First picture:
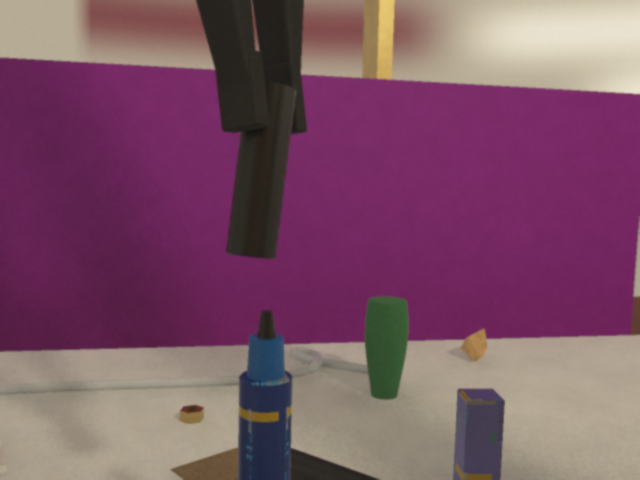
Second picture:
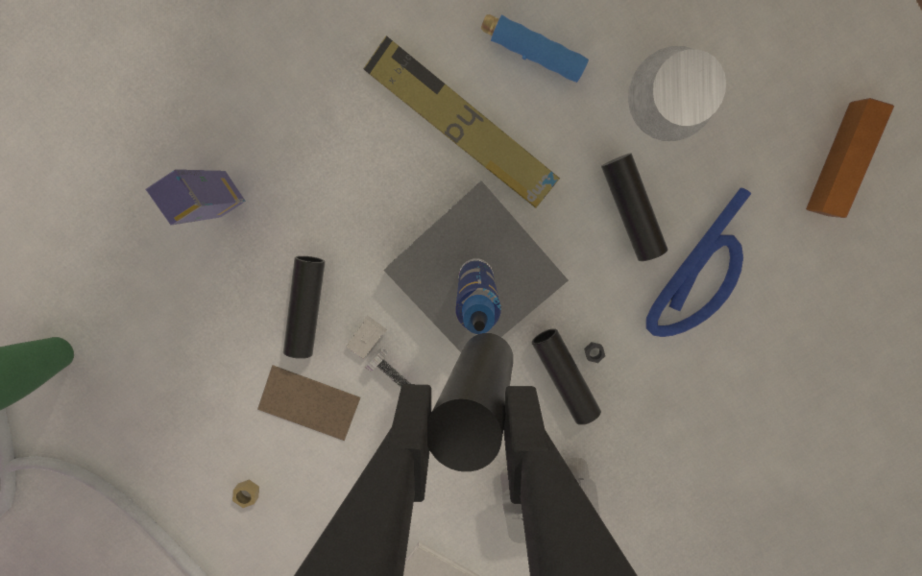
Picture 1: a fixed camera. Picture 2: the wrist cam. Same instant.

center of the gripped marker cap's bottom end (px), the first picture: [250, 256]
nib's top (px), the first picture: [266, 311]
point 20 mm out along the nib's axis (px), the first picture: [267, 247]
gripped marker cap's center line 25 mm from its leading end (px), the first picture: [260, 175]
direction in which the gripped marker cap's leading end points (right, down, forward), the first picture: [-0.12, 0.99, 0.01]
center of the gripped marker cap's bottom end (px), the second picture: [487, 357]
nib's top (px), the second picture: [479, 326]
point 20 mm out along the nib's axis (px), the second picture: [480, 345]
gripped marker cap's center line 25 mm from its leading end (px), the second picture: [478, 387]
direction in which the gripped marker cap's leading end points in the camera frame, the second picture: [0.14, -0.16, 0.98]
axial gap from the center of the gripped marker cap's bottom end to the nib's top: 17.2 mm
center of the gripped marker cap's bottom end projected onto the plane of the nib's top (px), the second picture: [485, 340]
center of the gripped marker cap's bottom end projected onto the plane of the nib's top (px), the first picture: [250, 310]

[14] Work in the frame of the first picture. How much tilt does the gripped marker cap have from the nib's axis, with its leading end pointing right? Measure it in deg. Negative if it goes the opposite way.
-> -6

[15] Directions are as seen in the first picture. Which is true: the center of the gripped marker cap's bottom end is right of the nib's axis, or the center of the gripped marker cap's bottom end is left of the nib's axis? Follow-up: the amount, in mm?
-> 5.2 mm left

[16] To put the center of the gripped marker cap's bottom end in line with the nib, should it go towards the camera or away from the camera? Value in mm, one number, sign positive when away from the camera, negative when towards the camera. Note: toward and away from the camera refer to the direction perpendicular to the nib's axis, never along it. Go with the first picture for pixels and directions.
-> -0.8

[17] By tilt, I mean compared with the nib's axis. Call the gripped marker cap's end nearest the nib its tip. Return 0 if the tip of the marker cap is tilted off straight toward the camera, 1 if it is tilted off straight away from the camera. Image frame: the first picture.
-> 0
